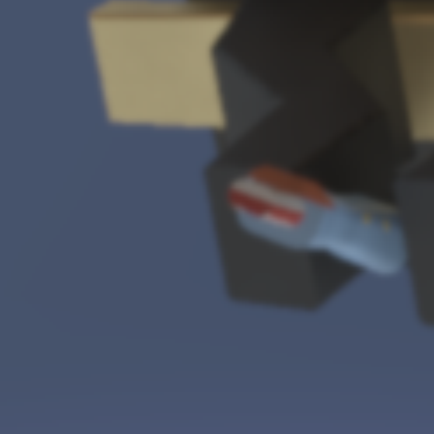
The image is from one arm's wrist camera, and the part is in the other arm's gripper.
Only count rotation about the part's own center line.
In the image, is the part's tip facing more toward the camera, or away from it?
toward
